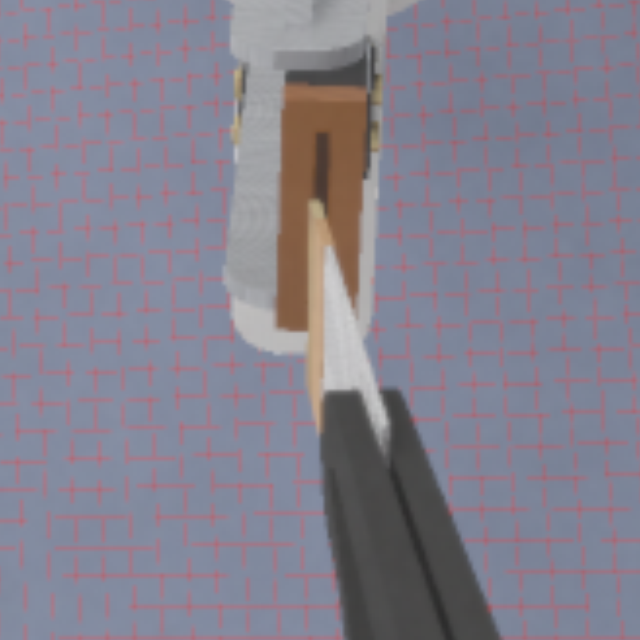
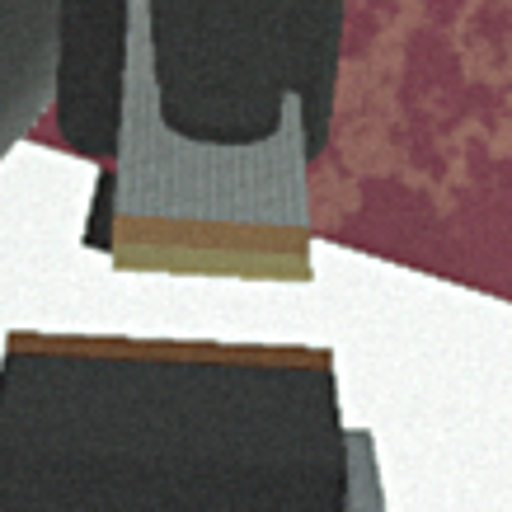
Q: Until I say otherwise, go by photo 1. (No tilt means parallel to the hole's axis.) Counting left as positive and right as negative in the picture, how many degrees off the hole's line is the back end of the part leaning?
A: -8.7°

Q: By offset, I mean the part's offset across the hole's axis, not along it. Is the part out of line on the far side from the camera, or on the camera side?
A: On the camera side, 3.7 mm.
